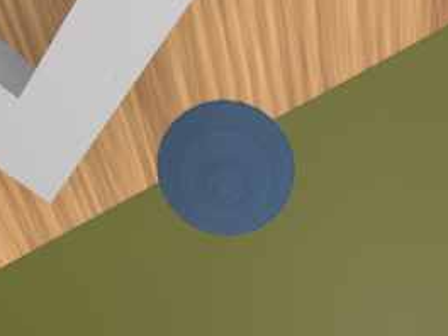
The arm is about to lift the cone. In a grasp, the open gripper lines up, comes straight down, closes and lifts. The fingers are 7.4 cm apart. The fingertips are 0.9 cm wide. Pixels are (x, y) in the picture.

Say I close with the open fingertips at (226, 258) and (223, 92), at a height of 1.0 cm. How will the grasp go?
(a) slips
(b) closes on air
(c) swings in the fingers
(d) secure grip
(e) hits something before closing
a
